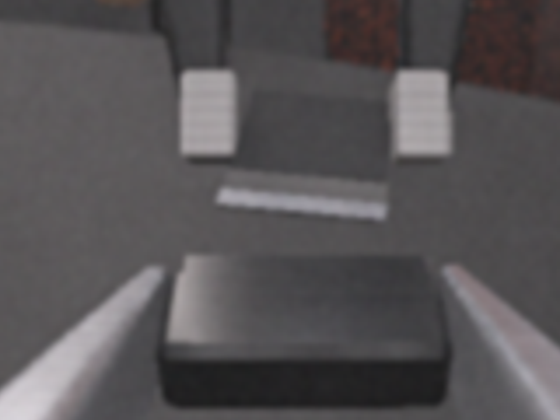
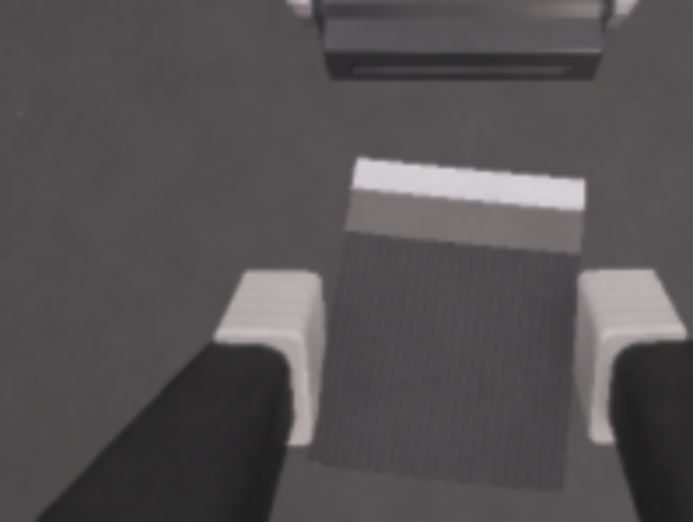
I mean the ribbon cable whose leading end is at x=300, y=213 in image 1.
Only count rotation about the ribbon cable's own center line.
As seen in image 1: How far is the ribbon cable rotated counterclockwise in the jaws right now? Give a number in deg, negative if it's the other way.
-1
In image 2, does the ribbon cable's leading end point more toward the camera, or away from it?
Away
